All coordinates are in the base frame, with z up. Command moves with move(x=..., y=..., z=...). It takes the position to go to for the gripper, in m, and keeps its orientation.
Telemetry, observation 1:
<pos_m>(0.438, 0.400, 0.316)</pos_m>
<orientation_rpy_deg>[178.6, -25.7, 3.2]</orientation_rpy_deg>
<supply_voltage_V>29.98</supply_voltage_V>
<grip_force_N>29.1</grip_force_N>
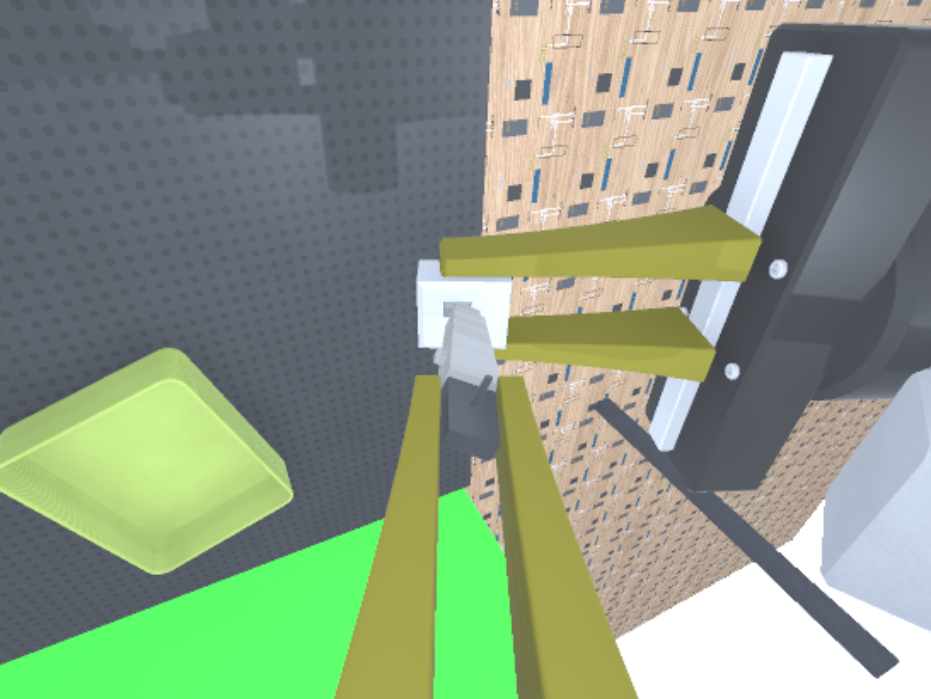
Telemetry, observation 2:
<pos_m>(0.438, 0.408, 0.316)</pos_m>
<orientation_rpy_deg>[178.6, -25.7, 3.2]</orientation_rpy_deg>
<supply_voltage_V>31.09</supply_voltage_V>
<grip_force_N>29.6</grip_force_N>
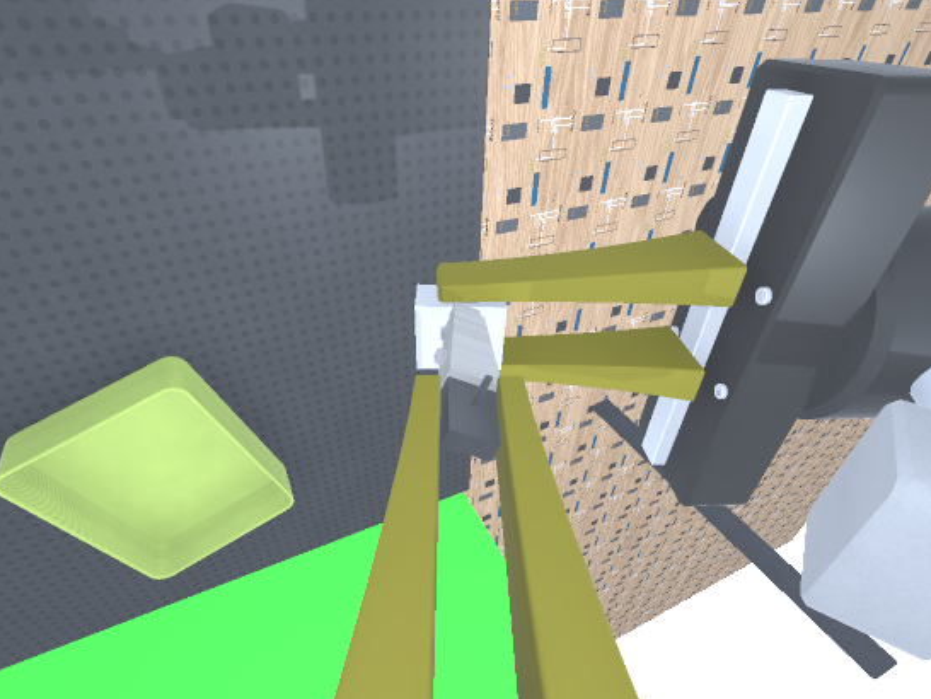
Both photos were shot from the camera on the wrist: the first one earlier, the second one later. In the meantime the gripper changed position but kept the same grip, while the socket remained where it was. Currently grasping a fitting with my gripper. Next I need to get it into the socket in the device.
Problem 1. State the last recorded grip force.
29.6 N
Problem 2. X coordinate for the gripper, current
0.438 m
